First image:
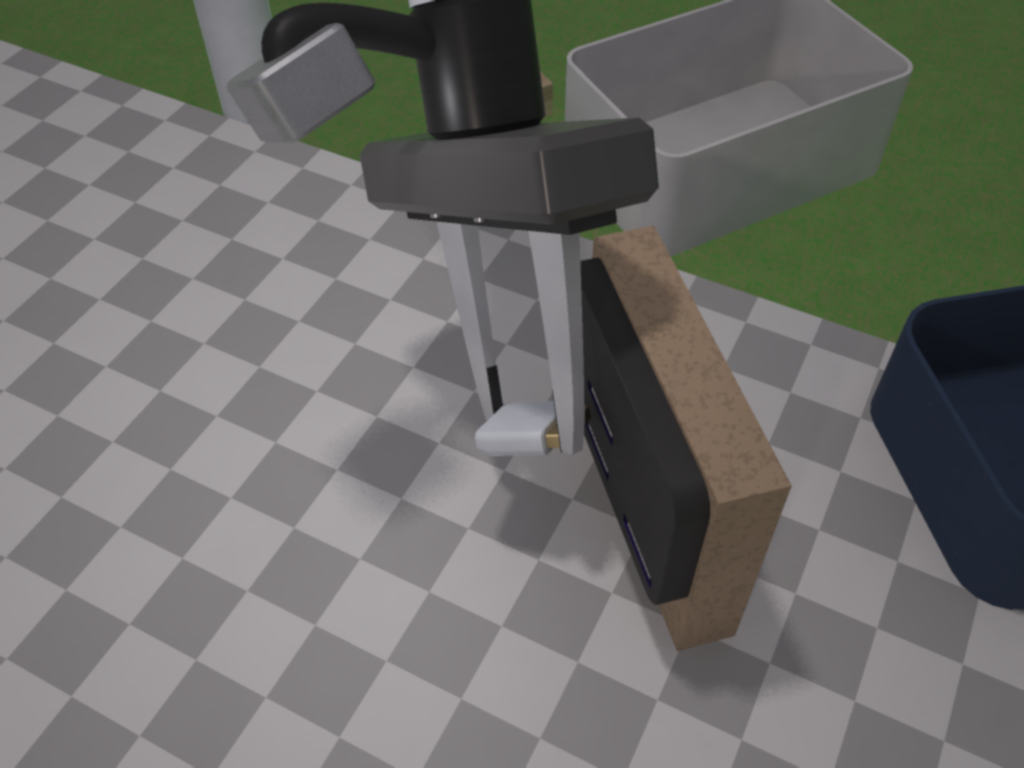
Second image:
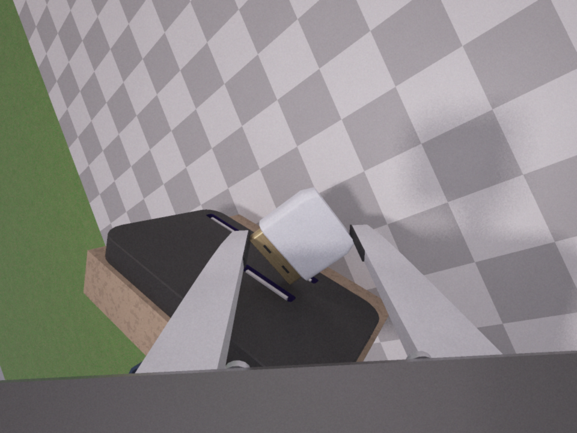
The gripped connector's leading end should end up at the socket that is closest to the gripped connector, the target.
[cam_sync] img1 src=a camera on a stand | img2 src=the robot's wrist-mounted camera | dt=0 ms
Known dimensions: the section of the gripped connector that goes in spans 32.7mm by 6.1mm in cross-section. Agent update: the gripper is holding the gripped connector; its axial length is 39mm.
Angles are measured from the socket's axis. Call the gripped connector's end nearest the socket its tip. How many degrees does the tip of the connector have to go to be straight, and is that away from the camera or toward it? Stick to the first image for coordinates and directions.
33°, away from the camera

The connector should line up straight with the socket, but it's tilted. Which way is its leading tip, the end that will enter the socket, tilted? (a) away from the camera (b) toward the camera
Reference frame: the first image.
b

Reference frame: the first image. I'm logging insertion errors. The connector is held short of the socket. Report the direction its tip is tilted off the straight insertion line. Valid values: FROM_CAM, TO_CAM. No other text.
TO_CAM

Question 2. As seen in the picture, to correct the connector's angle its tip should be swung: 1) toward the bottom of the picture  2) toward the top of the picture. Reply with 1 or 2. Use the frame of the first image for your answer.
2

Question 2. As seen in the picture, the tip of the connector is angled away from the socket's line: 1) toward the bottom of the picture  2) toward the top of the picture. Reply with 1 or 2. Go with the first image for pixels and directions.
1

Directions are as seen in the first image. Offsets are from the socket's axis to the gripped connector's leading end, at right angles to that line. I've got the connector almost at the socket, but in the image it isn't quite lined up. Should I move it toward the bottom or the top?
top

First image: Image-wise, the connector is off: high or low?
Low
